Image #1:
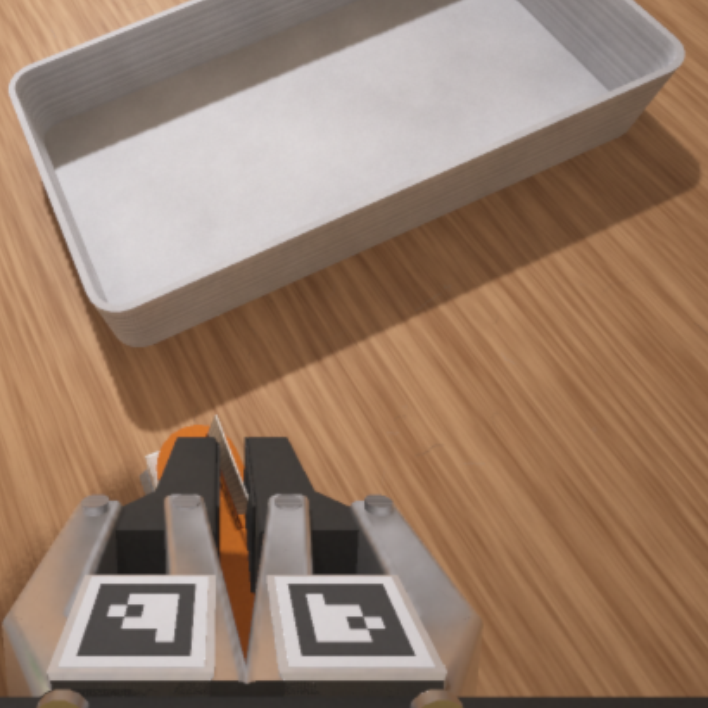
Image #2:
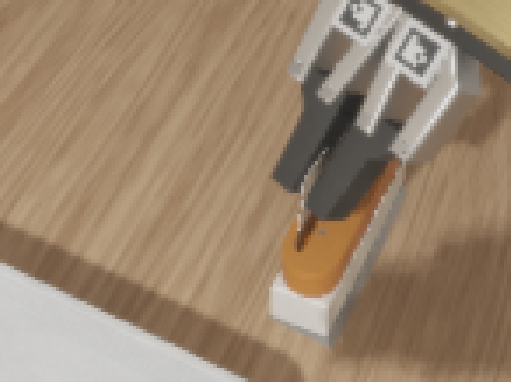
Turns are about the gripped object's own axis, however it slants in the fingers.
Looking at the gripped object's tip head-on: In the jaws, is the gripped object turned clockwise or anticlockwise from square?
Clockwise
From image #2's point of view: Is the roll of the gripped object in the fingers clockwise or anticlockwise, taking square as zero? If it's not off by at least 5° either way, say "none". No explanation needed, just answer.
Anticlockwise
